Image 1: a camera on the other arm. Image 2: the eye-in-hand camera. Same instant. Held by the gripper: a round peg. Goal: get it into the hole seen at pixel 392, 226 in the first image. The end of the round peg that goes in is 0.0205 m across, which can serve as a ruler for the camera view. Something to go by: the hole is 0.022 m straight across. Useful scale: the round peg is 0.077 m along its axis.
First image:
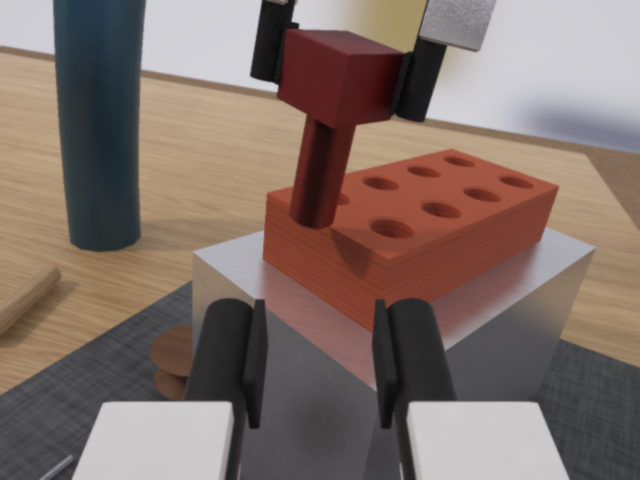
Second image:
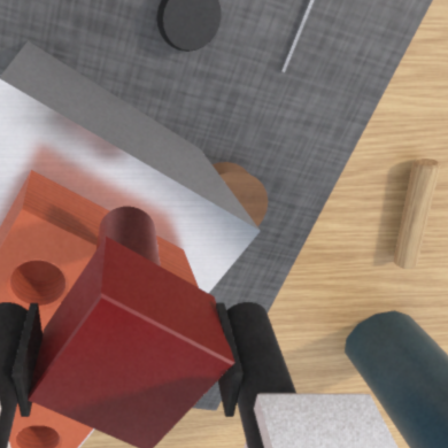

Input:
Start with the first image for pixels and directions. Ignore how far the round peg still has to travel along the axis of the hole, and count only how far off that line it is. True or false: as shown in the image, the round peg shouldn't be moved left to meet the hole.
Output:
True

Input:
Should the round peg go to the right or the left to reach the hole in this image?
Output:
The right

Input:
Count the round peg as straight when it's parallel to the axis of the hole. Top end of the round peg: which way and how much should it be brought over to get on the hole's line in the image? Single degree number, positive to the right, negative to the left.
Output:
-5°

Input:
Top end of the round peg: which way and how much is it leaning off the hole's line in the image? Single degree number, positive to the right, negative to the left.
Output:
5°

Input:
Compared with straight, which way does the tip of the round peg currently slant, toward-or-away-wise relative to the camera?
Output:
Away from the camera

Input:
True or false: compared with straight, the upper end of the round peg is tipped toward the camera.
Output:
True

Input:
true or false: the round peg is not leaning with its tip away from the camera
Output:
false

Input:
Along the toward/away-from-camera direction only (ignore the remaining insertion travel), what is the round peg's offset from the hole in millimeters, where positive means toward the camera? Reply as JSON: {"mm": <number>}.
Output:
{"mm": 22.7}

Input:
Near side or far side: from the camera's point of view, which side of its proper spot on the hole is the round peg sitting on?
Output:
Near side

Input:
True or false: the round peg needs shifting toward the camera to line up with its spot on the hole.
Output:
False
